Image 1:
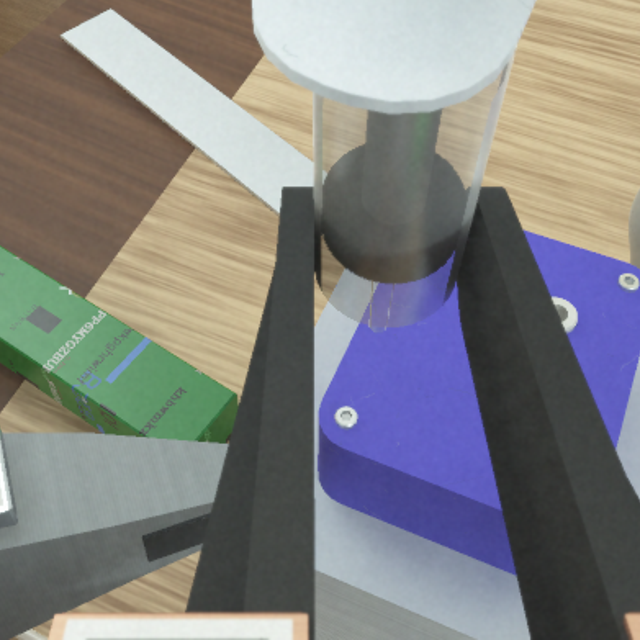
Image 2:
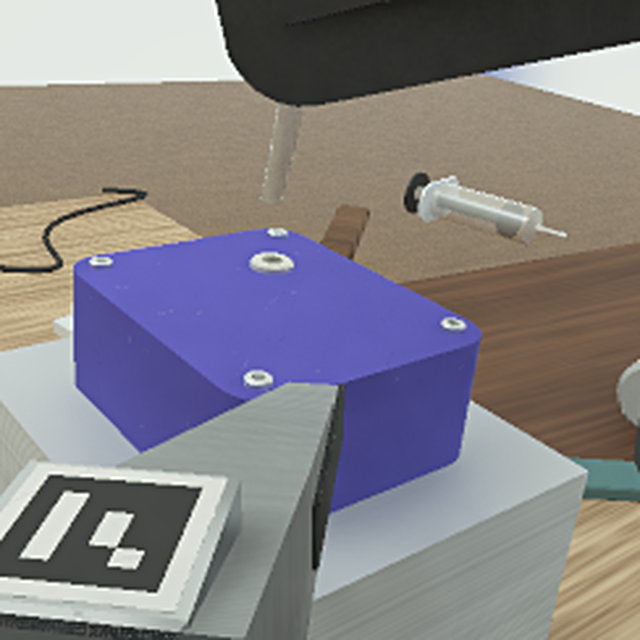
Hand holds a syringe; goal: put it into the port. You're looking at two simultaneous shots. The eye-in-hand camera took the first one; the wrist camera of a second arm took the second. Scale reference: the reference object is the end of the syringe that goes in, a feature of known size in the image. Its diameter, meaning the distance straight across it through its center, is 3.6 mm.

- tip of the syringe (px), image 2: (271, 200)
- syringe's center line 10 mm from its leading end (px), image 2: (285, 131)
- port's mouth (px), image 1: (557, 313)
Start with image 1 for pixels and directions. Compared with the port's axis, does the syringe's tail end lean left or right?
right
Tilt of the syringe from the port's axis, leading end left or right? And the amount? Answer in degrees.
2 deg left
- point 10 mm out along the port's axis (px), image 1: (568, 282)
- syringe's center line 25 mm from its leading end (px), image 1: (388, 244)
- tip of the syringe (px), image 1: (378, 325)
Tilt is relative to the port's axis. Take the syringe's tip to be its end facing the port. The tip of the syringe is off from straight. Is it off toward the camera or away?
away
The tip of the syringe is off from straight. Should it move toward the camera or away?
toward
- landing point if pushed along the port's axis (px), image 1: (370, 402)
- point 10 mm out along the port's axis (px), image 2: (276, 209)
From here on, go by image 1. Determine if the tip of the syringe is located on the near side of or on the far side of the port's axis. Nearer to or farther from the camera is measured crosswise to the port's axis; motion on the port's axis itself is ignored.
near side
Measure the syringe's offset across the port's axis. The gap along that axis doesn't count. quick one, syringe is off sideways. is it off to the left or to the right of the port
to the left
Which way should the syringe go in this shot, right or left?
It should go right.
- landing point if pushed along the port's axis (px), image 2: (259, 359)
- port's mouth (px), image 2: (272, 259)
